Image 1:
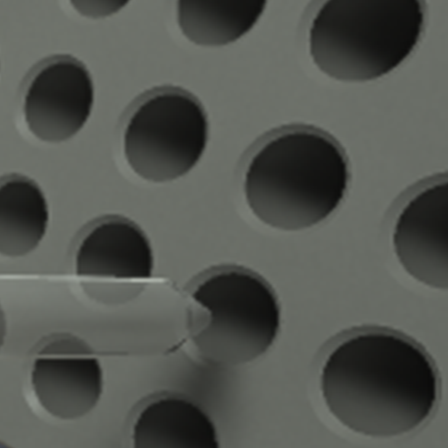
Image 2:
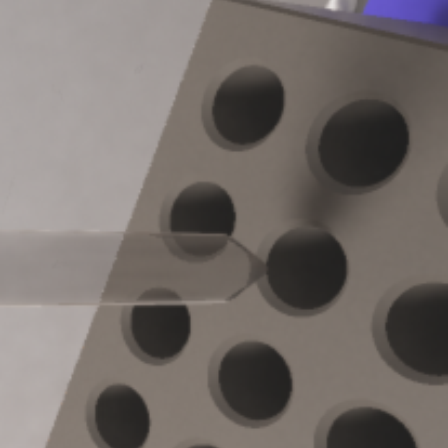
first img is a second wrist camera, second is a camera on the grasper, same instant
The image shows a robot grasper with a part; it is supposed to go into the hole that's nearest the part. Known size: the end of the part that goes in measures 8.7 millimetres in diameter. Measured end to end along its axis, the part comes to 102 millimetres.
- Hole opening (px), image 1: (225, 318)
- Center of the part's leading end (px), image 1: (202, 317)
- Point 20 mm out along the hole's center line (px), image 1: (110, 319)
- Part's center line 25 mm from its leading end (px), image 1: (41, 317)
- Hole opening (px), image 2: (299, 267)
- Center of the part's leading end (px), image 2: (258, 268)
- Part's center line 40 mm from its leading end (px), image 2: (18, 268)
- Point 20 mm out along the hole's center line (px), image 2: (185, 266)
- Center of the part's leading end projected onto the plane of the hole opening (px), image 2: (291, 268)
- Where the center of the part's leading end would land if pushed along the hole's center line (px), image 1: (235, 317)

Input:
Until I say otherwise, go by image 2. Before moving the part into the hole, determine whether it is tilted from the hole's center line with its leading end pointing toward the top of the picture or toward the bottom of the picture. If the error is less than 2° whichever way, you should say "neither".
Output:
neither

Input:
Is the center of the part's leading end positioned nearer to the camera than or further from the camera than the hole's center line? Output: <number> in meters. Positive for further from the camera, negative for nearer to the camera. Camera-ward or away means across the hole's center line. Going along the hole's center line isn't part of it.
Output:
0.0011

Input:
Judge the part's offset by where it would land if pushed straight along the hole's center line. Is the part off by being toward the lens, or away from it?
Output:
Away from the lens, 1.1 mm.

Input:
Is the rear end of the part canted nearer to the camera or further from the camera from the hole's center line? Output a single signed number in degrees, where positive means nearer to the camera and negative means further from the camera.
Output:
2

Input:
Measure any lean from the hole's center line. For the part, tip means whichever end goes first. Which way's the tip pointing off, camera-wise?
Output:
Away from the camera.

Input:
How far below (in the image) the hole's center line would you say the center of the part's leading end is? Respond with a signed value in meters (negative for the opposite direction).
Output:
0.0001
